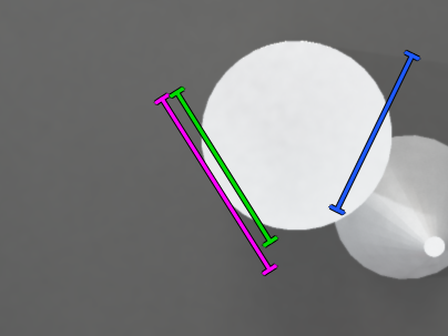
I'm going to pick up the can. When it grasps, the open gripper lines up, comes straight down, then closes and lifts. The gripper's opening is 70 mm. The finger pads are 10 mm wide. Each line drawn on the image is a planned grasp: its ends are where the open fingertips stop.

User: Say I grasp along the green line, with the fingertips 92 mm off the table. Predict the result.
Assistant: It slips out as the fingers close.
